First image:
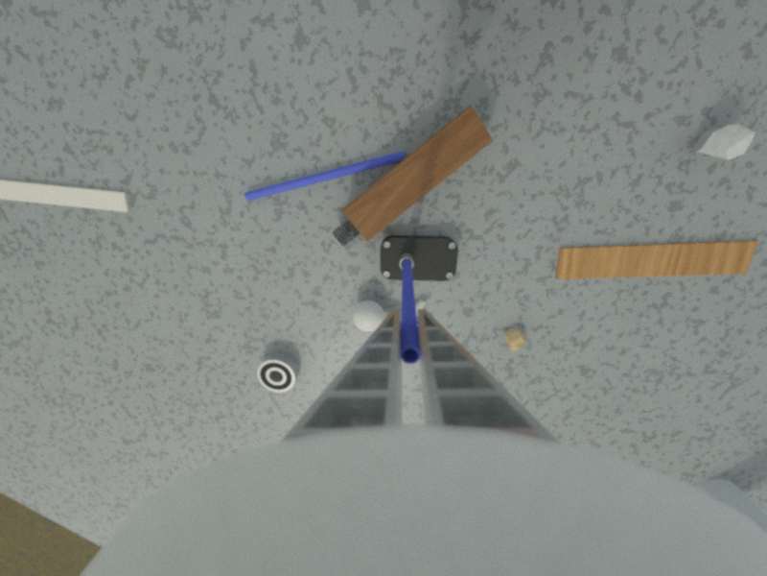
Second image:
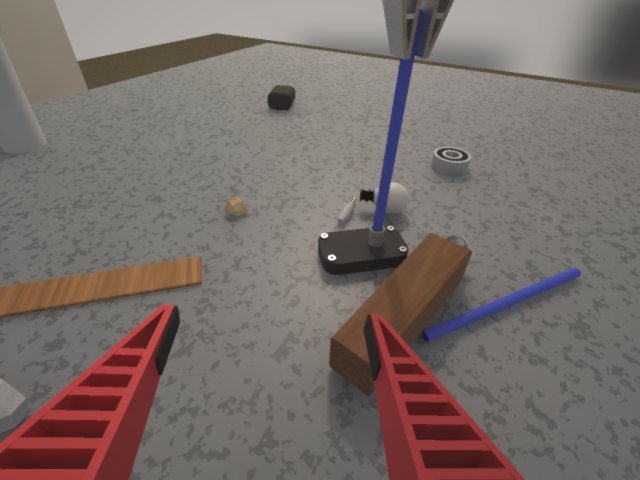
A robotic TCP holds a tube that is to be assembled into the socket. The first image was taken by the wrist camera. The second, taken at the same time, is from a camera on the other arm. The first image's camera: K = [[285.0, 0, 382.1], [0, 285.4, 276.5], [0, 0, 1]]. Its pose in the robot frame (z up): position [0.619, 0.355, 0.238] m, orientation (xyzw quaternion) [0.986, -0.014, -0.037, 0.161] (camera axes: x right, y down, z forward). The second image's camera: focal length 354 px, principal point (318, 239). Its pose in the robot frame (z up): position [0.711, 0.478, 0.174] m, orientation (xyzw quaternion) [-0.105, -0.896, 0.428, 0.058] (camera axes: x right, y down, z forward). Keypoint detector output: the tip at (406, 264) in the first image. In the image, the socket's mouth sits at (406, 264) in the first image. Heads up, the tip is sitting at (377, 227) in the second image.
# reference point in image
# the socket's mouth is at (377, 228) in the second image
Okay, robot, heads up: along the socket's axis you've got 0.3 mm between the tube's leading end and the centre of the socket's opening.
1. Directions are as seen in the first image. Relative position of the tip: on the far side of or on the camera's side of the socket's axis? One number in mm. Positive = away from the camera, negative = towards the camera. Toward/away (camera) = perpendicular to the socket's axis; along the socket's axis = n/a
-0.1

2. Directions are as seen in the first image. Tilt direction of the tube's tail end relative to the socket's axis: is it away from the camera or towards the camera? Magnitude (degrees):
towards, 2 degrees

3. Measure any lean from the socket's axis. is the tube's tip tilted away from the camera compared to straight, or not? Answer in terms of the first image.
yes

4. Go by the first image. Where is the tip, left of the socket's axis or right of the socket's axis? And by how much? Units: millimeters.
right, 0.3 mm

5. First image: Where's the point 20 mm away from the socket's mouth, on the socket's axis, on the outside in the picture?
(406, 271)

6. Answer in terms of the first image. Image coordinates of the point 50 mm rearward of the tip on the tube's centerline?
(407, 283)

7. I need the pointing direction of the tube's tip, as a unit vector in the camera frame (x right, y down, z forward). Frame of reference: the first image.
[0.07, -0.28, 0.96]

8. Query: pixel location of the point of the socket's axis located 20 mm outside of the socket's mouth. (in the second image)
(381, 204)

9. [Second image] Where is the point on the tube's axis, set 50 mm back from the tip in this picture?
(388, 165)

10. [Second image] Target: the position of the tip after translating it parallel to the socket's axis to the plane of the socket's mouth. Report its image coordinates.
(377, 228)

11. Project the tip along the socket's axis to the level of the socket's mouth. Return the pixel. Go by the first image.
(406, 264)

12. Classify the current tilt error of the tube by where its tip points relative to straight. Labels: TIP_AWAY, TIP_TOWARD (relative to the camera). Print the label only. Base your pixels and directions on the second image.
TIP_AWAY

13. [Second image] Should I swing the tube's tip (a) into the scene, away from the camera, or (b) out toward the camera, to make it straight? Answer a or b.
b
